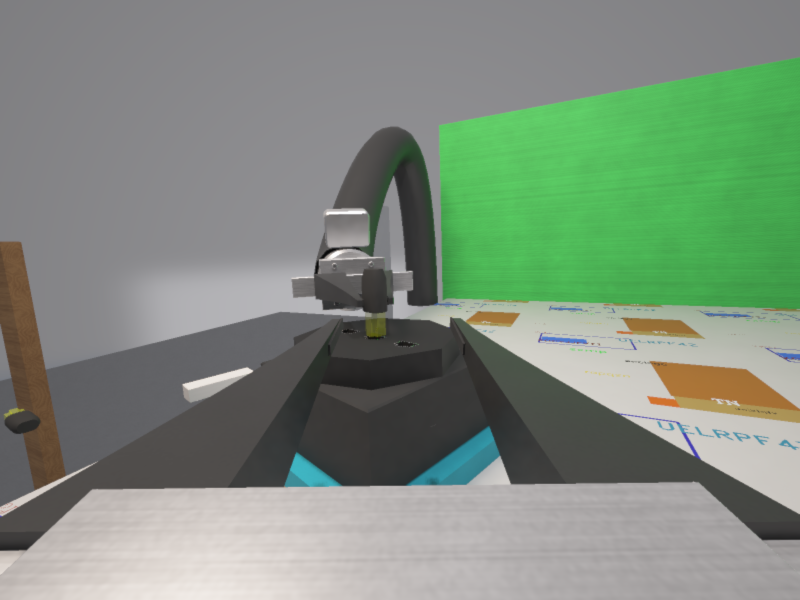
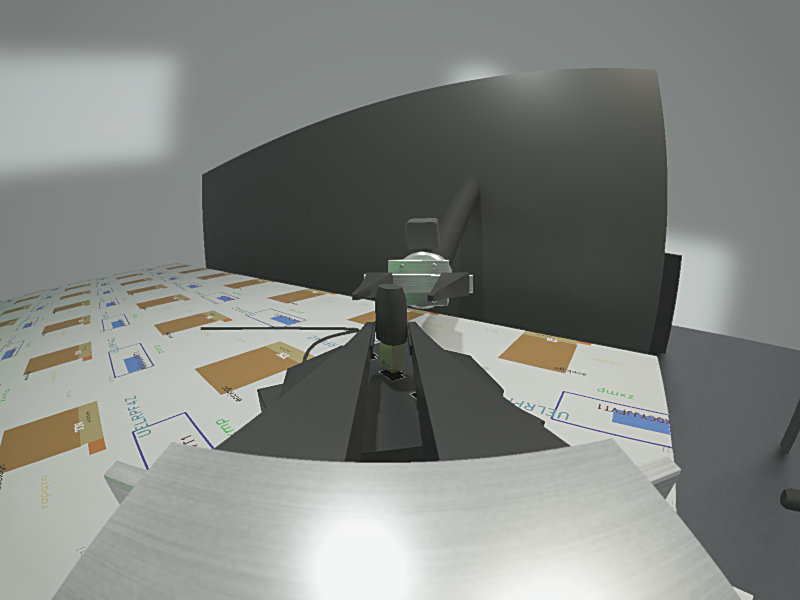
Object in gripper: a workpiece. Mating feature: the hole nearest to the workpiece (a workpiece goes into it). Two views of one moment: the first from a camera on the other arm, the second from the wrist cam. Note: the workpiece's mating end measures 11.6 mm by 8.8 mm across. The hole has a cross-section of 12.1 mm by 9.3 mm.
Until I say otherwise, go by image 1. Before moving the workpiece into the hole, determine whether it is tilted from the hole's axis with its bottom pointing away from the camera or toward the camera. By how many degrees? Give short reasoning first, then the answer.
If it were straight, the workpiece would be seen about 76° from end-on
It's seen about 76° from end-on
Its top leans 76 - 76 = 0°
Answer: 0 deg
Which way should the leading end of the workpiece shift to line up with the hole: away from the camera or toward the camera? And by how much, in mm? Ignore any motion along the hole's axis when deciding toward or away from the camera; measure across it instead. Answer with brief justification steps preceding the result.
Image 1: bottom at [375, 334], hole at [375, 337]
Image 2: bottom at [391, 367], hole at [391, 374]
Let g be the gap along the axis, d the offset away from image 1's camera, and s the offset to the right in image 1
s ≈ 0.4 mm
In image 1 it looks 1.4 mm out along the axis: 0.97 g + 0.25 d = 1.4
In image 2 it looks 3.3 mm out along the axis: 0.89 g - 0.44 d + 0.07 s = 3.3
Solving: g = 2.2 mm, d = -3.0 mm
Answer: Away, 3.0 mm
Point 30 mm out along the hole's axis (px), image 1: [373, 290]
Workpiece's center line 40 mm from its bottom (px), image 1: [373, 271]
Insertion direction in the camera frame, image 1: [0.04, 0.99, 0.15]
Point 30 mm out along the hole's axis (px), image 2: [391, 316]
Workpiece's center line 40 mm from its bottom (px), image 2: [390, 289]
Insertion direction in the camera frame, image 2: [0.00, 0.97, 0.25]
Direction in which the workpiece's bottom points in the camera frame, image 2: [0.02, 0.97, 0.26]
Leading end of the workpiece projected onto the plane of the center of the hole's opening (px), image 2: [391, 371]
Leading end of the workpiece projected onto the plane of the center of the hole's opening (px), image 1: [376, 338]
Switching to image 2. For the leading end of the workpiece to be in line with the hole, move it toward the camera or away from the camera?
Toward
